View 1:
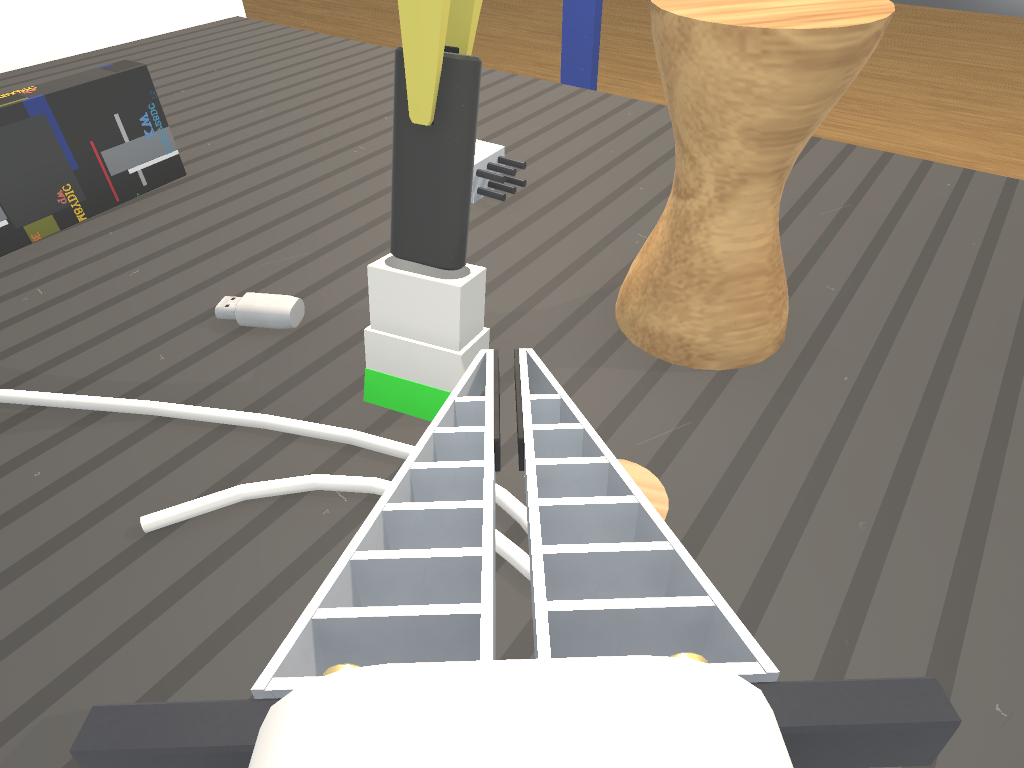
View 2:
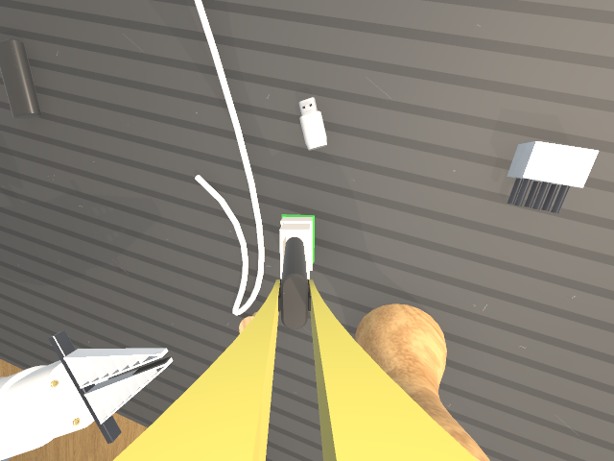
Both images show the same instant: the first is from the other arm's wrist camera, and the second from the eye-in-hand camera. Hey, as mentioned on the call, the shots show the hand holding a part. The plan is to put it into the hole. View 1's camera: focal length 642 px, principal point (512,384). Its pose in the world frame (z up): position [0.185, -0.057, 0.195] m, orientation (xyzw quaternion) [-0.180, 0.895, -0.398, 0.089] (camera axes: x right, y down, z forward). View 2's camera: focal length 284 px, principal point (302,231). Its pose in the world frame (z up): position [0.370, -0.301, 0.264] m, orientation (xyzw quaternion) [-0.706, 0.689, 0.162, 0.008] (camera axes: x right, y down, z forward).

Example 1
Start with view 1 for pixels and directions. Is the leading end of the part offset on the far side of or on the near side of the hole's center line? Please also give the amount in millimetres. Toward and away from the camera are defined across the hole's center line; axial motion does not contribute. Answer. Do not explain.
Far side, 0.1 mm
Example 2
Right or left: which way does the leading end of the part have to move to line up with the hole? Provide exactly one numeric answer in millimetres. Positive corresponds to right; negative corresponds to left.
0.0
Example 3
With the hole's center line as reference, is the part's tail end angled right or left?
Right
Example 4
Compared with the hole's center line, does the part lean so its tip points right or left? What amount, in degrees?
Left, 3°
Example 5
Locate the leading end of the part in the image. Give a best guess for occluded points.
(427,260)
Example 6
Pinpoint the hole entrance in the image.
(427,266)
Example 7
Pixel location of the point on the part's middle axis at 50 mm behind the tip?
(434,124)
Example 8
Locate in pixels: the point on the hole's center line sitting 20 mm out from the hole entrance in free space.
(427,215)
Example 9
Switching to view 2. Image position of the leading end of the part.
(294,256)
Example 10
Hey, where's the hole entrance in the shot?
(294,255)
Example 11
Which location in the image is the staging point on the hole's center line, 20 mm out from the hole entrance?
(292,264)
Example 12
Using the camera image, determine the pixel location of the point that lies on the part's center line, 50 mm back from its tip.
(294,284)
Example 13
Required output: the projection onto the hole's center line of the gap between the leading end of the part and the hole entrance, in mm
2.3 mm
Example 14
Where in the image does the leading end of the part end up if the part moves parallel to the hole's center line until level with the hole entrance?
(294,255)
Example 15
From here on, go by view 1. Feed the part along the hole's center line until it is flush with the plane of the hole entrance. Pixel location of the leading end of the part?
(427,266)
